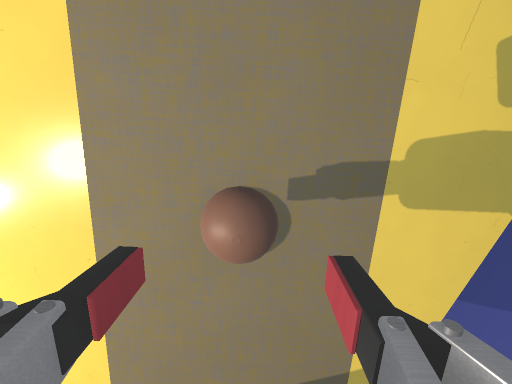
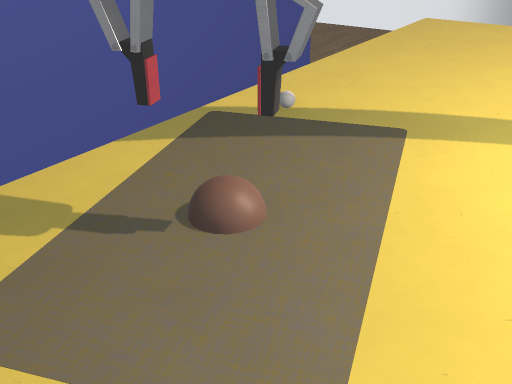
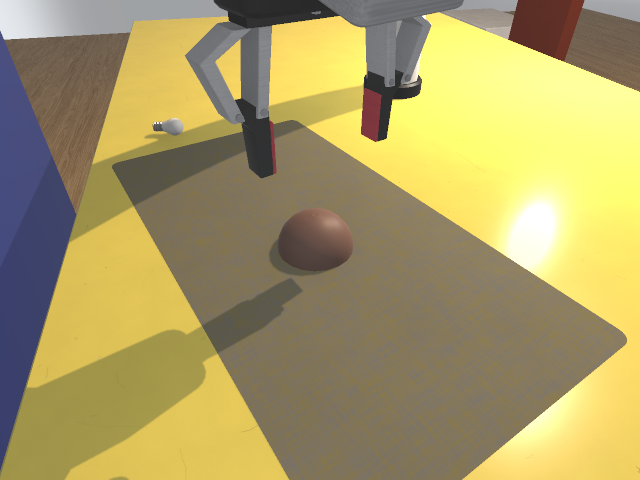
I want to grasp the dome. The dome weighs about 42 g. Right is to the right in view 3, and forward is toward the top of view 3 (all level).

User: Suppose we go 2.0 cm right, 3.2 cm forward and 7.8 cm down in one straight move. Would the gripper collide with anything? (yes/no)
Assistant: yes
